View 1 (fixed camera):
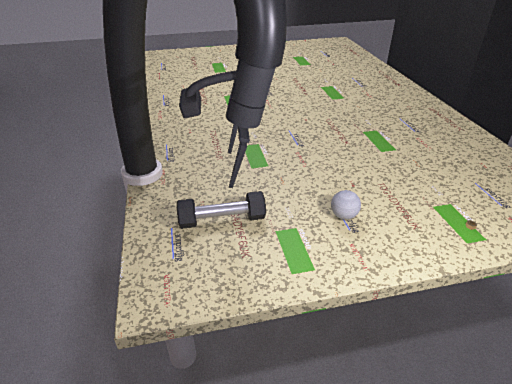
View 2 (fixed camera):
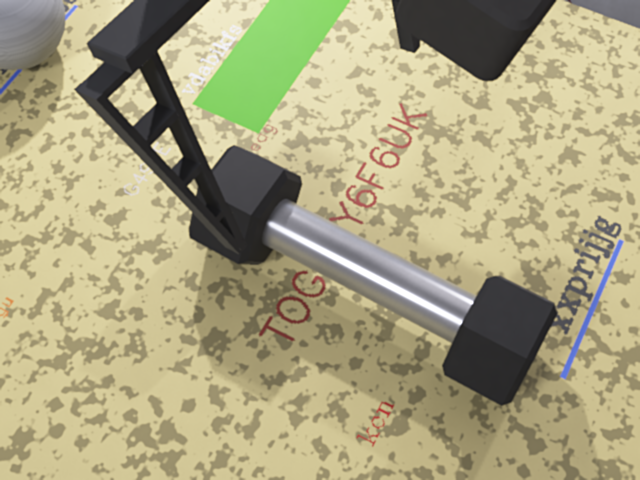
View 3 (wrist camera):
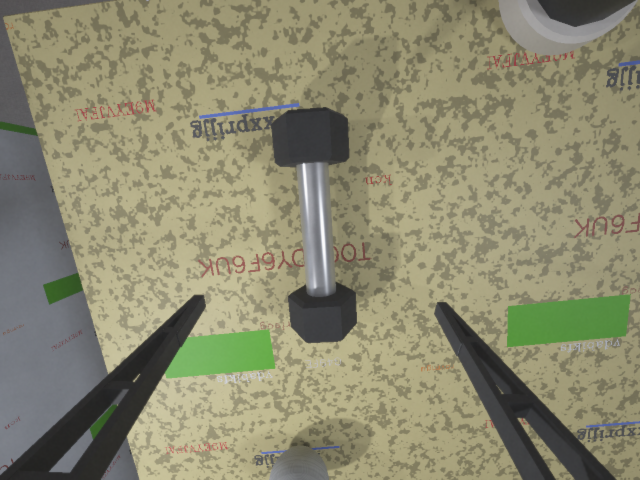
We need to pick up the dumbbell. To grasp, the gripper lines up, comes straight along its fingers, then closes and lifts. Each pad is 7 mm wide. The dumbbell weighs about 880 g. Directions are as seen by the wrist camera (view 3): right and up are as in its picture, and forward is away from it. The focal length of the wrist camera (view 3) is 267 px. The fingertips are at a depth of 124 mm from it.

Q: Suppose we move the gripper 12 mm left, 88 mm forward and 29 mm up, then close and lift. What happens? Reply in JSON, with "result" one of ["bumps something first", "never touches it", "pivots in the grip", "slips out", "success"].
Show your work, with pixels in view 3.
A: Open fingertips: (238, 238) and (372, 242)
Their height above the table: 22 mm
Way in: clear.
The fingers overlap it by 16 mm from their tips.
Width at the pads: 23 mm
Once gripped, the pads press on it head-on.
Weight: about 880 g
Center of mass: (317, 230)
The pads can hold that.
Answer: {"result": "success"}
